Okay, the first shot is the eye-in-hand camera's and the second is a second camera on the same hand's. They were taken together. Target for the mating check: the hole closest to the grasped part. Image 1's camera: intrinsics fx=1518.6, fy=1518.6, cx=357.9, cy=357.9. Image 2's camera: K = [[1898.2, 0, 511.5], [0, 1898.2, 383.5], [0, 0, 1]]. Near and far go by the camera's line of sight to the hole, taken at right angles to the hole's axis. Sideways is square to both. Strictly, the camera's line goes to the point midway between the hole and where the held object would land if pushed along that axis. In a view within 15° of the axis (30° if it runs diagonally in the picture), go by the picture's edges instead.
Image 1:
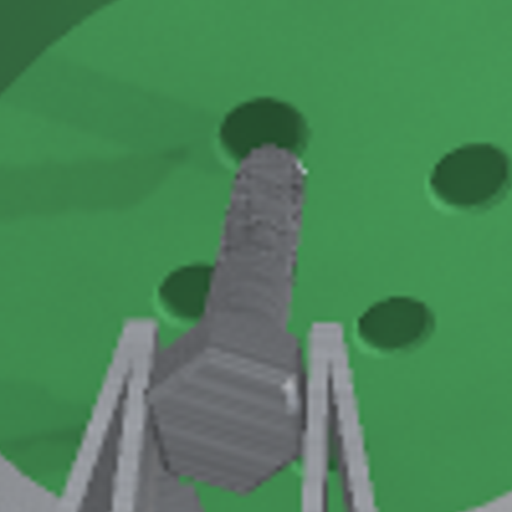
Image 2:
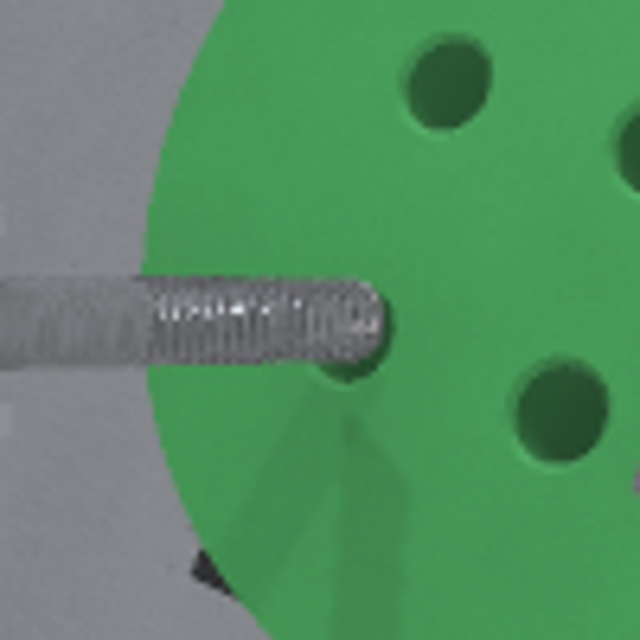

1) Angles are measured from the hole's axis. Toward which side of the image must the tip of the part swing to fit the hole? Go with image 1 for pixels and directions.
Left

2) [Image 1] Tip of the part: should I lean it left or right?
Left.

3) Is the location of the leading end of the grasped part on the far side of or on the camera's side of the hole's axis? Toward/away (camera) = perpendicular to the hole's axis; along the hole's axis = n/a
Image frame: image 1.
far side

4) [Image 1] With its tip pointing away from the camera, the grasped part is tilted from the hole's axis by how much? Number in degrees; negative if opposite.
17.9

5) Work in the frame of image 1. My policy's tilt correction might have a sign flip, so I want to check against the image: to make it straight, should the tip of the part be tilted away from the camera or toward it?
The tip should be tilted toward the camera.

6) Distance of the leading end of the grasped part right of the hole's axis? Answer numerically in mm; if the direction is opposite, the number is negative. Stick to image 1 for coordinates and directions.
0.1

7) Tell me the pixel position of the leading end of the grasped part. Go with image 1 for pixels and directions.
(271, 178)

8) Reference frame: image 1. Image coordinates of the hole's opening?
(260, 138)

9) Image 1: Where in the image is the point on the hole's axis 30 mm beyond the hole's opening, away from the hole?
(303, 320)

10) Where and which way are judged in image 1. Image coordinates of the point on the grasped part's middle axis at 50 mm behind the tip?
(230, 406)

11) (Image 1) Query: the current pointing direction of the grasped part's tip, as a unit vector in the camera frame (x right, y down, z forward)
[0.02, -0.49, 0.87]

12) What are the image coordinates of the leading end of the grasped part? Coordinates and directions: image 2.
(356, 319)

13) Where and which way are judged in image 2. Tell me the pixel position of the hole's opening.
(346, 334)

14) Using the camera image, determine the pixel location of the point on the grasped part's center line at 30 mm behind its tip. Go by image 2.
(99, 321)

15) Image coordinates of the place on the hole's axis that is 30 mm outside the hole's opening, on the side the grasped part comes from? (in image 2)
(167, 260)

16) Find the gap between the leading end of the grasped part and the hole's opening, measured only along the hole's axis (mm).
3.4 mm

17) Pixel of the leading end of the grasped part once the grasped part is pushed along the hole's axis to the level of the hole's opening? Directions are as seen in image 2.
(374, 327)

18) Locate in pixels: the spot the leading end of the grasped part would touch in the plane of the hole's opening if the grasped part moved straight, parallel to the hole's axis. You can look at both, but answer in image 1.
(266, 159)

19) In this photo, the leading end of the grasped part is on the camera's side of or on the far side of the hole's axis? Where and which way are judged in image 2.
camera's side

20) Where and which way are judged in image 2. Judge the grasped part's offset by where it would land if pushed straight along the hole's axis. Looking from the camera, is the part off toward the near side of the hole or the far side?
Near side

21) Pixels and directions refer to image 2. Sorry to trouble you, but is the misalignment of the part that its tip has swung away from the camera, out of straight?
No
